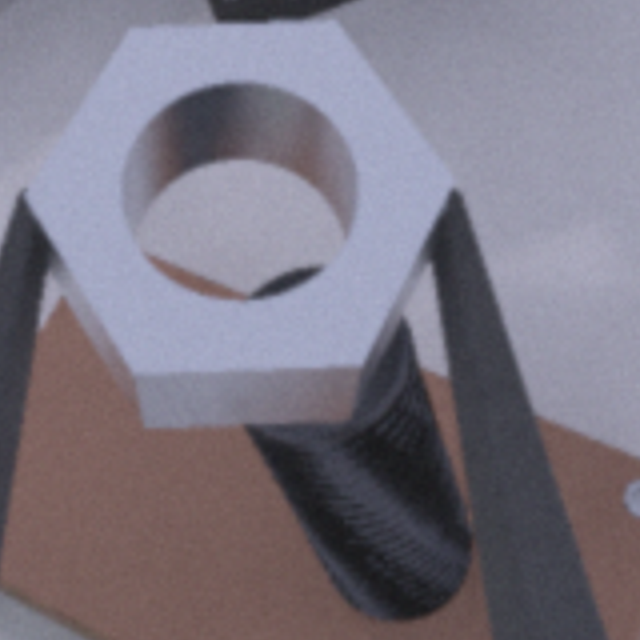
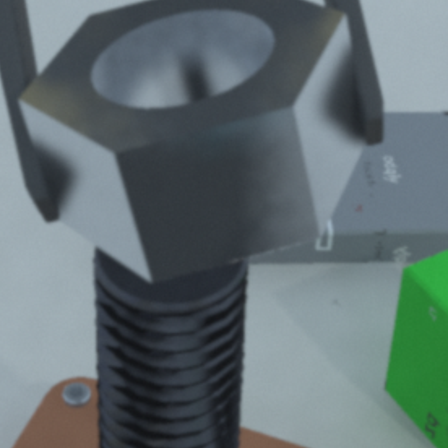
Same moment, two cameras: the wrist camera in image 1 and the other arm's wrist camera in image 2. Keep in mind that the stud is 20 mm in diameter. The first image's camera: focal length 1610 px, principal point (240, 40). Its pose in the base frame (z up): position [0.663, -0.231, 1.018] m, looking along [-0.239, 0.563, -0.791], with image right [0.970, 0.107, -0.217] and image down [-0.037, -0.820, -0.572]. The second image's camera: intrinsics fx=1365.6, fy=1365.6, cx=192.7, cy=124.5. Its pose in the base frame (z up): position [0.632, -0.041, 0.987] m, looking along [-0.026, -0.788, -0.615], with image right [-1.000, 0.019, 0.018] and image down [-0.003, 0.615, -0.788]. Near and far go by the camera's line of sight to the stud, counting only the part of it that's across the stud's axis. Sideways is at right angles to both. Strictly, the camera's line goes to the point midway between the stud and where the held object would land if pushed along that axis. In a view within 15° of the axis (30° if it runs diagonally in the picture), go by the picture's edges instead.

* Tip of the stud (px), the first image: (313, 349)
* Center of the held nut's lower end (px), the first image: (240, 258)
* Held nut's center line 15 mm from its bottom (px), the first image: (240, 196)
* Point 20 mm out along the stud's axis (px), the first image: (273, 256)
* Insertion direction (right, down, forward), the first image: [0.22, 0.57, 0.79]
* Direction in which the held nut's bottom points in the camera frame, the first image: [0.00, 0.48, 0.88]
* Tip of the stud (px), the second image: (171, 251)
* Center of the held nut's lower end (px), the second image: (213, 181)
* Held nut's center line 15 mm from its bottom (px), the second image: (186, 71)
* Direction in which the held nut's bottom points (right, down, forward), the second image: [0.21, 0.83, 0.52]
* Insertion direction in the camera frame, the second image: [-0.02, 0.79, 0.62]
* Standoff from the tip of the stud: 13.8 mm
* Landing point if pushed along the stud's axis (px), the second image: (210, 268)
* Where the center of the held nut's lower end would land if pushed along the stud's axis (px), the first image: (269, 321)

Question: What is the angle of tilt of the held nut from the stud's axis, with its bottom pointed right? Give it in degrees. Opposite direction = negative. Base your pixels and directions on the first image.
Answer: -9

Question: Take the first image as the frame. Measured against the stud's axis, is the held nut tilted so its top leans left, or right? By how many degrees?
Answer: Right, 9 degrees

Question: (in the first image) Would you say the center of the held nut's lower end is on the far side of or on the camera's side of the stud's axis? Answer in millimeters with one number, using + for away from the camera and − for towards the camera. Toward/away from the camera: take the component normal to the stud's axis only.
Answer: 4.9

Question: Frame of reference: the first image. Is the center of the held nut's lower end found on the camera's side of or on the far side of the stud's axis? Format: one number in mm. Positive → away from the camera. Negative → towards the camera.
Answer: 4.9

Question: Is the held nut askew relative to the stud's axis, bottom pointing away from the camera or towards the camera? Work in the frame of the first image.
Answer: Away
